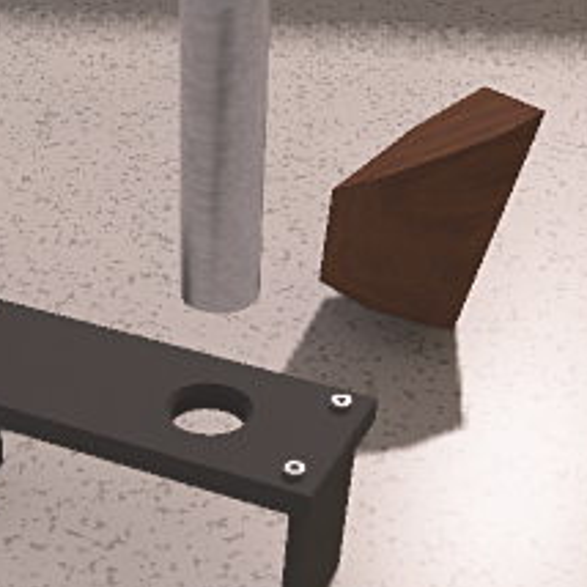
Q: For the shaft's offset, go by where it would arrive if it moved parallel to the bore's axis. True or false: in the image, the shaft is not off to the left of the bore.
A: True
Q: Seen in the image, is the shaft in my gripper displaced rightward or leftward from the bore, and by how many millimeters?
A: Rightward, 0.9 mm
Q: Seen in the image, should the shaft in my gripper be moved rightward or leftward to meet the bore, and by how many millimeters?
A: Leftward, 0.9 mm
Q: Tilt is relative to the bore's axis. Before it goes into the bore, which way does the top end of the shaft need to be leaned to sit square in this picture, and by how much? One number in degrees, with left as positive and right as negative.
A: -1.9°
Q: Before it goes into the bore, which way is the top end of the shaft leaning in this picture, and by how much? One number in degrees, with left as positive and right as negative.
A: 1.9°
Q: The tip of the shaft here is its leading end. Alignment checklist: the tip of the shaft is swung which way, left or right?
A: right
